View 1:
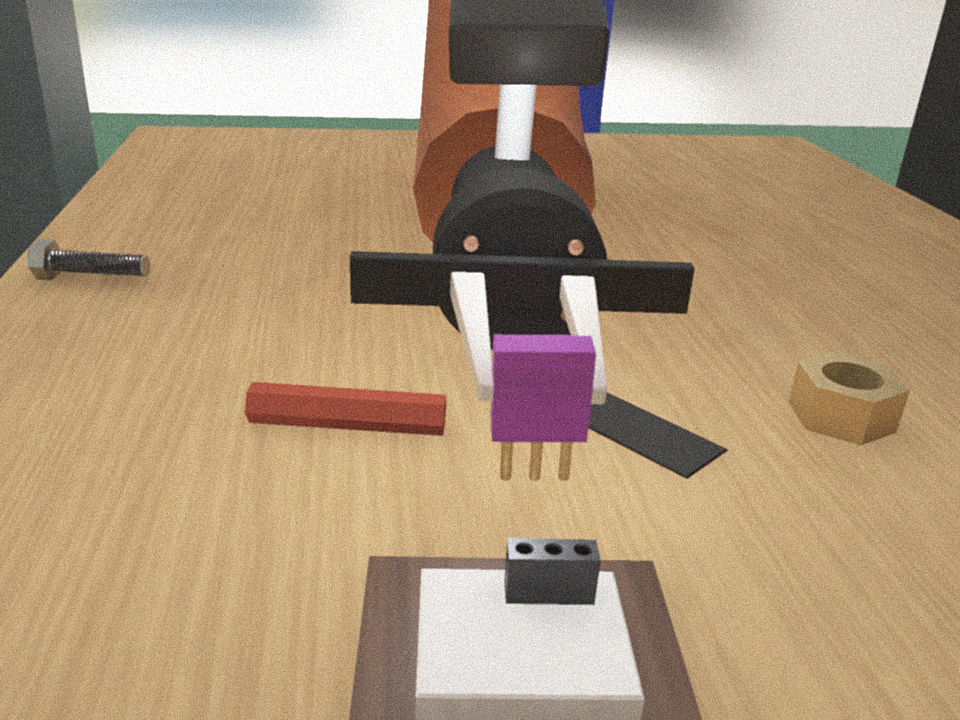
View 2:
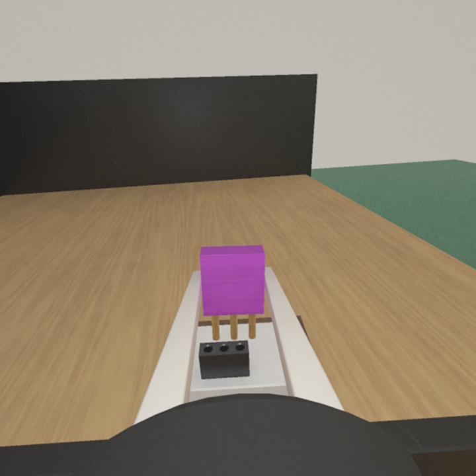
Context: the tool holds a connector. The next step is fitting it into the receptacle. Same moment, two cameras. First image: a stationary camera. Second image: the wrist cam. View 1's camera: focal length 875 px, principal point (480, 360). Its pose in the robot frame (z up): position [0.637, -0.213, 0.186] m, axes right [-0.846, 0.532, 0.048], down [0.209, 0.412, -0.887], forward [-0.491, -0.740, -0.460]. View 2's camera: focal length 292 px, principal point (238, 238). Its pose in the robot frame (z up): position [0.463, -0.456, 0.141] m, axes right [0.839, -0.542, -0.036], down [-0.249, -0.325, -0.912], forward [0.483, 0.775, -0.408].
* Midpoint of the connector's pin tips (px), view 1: (534, 477)
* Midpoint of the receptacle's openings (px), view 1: (553, 548)
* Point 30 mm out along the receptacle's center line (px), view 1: (563, 456)
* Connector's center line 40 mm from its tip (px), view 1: (543, 351)
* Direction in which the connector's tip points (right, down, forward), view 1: [-0.02, 0.86, 0.51]
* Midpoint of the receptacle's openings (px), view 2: (223, 347)
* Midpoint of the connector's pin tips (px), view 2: (234, 337)
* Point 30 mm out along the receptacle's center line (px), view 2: (220, 298)
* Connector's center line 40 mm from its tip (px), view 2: (232, 255)
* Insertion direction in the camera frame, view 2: [0.04, 0.91, 0.41]
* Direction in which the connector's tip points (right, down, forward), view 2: [0.01, 0.94, 0.35]
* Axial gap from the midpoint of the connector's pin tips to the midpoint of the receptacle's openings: 16.1 mm
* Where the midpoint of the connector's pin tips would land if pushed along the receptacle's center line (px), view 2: (235, 364)
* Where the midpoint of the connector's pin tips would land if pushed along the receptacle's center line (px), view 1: (530, 524)

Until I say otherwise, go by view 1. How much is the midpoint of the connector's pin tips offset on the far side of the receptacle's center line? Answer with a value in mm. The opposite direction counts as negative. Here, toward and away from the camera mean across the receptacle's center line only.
9.6

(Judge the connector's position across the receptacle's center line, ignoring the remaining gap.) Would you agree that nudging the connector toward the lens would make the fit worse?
No

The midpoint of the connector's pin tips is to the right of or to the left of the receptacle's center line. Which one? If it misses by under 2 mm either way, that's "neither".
Left

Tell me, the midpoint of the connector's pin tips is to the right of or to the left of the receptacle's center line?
Left

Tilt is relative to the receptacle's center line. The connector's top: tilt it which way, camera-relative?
Away from the camera.
